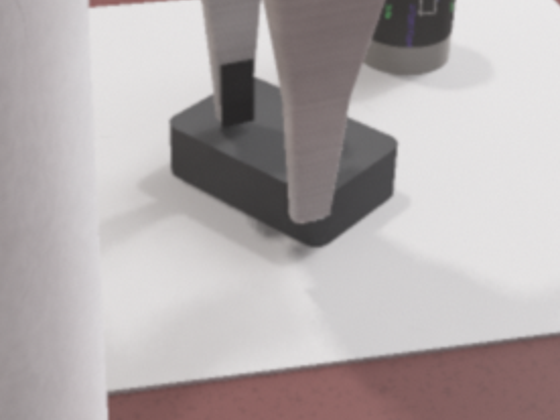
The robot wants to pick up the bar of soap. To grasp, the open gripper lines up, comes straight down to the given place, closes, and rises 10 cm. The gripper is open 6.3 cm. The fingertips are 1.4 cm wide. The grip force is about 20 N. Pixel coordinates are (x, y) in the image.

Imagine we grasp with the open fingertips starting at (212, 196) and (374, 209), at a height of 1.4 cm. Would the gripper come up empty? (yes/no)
yes
